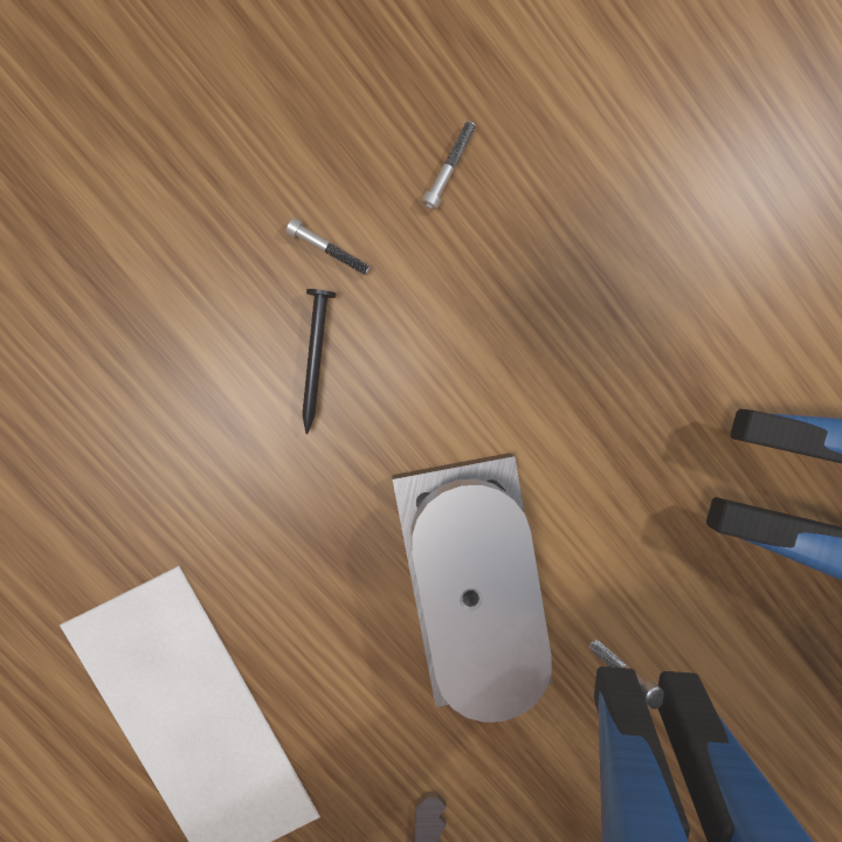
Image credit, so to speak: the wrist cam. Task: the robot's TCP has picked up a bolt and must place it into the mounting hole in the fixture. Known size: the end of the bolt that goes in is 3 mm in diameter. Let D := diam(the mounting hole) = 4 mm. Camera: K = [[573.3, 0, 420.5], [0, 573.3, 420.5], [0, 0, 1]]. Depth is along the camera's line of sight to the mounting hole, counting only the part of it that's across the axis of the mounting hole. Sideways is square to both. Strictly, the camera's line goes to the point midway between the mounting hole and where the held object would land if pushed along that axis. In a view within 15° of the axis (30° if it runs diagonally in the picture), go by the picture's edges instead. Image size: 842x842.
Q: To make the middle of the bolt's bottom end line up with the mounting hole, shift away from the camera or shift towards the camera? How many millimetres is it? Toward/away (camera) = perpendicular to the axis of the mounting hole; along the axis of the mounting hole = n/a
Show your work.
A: Tip at [595, 645], mounting hole at [471, 599]
Gap along the axis ≈ 1.7 mm
Pushed straight in, it lands at [592, 642]
Its miss has a component of 95.7 px away from the camera
Scale that way ≈ 4.0 px/mm
Offset = 95.7 / 4.0 = 23.9 mm
Final answer: Towards, 23.9 mm
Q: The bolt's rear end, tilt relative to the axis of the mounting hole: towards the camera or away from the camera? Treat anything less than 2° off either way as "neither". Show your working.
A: Tip at [595, 645]
20 mm back along its center line: [649, 693]
If it were straight, that would be at [630, 694]
The difference has a component of 10.1 px away from the camera
At about 4.59 px/mm, that's 10.1 / 4.59 = 2.2 mm
Its rear end leans asin(2.2 / 20) = 6° that way, so its tip points towards the camera
Final answer: Away
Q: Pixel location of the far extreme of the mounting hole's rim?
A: [475, 606]
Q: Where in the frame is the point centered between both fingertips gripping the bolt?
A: [644, 685]
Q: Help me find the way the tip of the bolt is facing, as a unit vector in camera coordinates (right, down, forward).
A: [-0.26, -0.10, 0.96]
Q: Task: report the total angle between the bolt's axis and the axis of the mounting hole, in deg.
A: 12°
